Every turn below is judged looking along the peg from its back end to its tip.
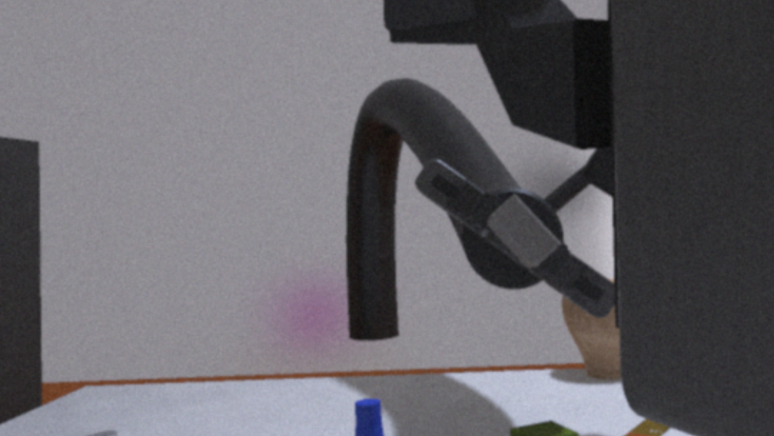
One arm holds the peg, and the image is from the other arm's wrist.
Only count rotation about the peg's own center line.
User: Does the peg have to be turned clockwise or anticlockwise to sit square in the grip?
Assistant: clockwise
